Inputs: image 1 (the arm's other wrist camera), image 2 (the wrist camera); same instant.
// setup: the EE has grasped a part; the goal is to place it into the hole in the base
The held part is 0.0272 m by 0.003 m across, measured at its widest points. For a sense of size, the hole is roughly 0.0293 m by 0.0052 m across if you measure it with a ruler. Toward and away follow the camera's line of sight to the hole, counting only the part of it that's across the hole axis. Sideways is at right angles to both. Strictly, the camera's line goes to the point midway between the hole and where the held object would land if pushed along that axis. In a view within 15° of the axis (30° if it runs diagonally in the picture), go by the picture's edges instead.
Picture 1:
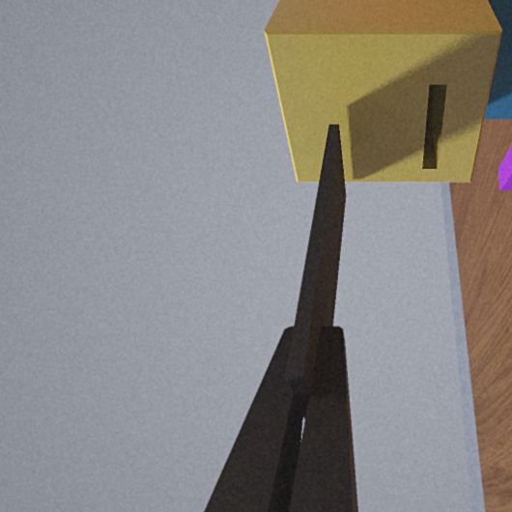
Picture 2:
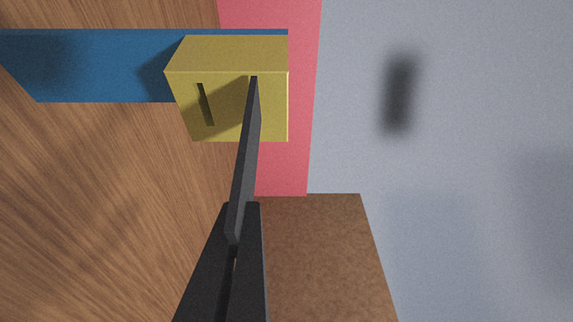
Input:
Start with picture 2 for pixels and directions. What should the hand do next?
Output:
Shift the part 25 mm left and 18 mm to the far side. Then slide it straight in.
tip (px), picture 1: (338, 162)
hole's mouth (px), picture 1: (433, 130)
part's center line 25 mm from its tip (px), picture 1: (331, 216)
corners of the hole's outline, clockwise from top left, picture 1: (429, 84), (447, 84), (437, 169), (422, 169)
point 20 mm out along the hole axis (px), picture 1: (439, 169)
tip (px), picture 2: (256, 99)
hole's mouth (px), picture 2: (204, 106)
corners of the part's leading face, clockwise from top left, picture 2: (250, 75), (257, 75), (261, 119), (256, 119)
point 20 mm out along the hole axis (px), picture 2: (195, 130)
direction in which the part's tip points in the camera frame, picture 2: [0.00, -0.76, 0.65]
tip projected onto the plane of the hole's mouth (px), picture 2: (257, 93)
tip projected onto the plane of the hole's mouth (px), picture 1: (339, 153)

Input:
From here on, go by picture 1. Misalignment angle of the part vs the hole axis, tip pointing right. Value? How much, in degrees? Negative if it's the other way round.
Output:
0

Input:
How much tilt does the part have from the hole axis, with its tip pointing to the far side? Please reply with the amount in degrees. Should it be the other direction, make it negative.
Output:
0
